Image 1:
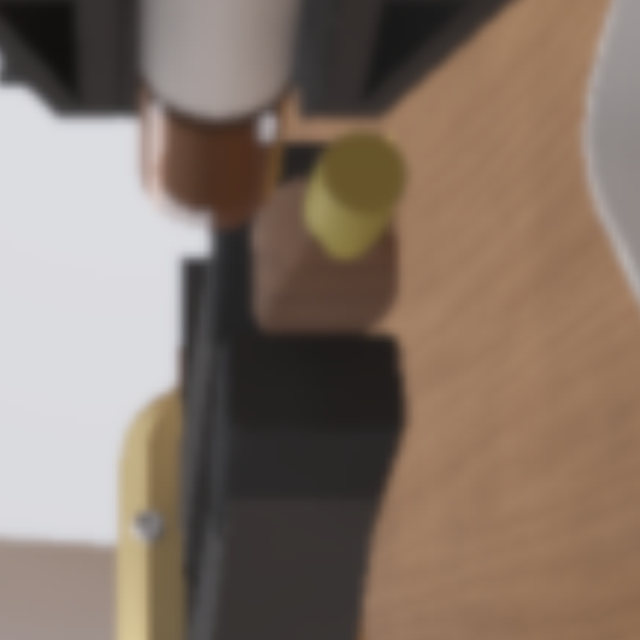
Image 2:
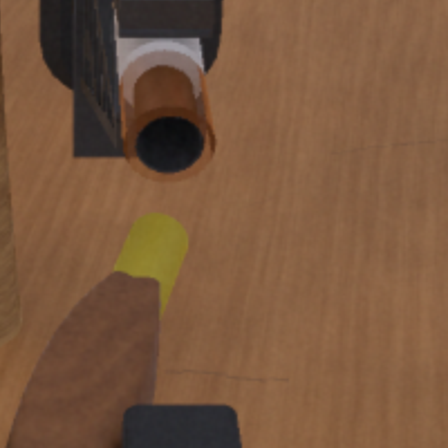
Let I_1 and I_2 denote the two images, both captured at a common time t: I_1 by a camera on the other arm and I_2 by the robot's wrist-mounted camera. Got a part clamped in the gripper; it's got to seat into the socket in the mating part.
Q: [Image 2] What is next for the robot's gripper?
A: Tilt the part's back end 17.5 degrees to the right, pivoting on its tip. Move the part 2.0 mm to the right and 11.0 mm toward the viewer. Then push it straight in.
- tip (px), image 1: (364, 172)
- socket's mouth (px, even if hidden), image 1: (208, 171)
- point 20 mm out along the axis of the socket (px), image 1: (199, 309)
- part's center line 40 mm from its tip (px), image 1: (311, 288)
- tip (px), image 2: (160, 236)
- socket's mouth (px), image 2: (169, 145)
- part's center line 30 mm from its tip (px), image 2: (80, 431)
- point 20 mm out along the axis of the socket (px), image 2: (183, 265)
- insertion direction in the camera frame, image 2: [0.00, -0.50, 0.87]
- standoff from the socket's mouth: 1.1 mm
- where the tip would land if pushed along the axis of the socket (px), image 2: (159, 230)
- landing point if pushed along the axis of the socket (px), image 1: (365, 163)
